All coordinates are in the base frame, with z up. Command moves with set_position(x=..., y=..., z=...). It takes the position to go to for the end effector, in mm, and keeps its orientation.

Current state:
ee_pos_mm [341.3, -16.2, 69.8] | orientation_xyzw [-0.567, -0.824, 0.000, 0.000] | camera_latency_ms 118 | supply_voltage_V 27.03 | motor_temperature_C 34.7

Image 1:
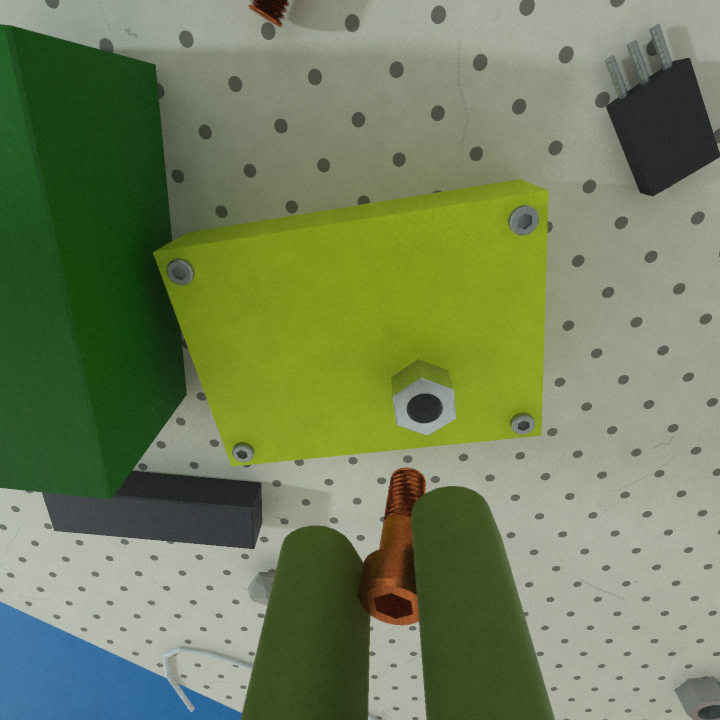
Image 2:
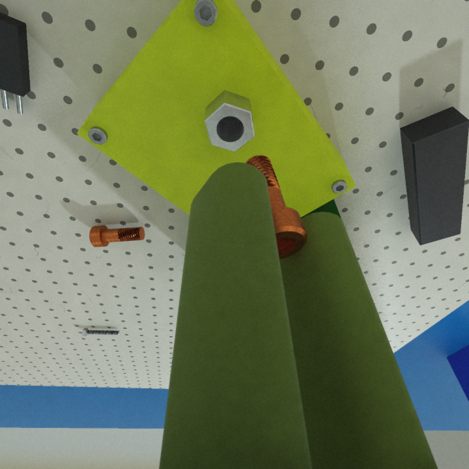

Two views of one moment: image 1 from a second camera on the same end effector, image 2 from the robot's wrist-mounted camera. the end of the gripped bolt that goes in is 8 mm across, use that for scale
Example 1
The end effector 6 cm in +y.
set_position(x=341.3, y=43.8, z=69.8)
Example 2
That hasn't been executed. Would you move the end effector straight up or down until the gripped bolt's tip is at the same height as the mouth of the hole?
set_position(x=341.3, y=-16.2, z=50.5)
